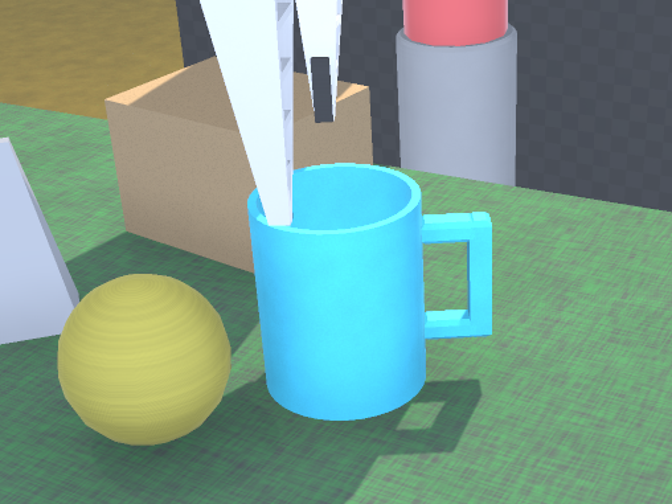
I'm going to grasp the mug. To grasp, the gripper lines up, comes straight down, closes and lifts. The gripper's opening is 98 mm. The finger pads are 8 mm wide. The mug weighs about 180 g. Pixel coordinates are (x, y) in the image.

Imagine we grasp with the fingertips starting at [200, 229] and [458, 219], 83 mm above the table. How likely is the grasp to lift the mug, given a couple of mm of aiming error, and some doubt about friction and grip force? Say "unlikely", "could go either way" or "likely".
could go either way
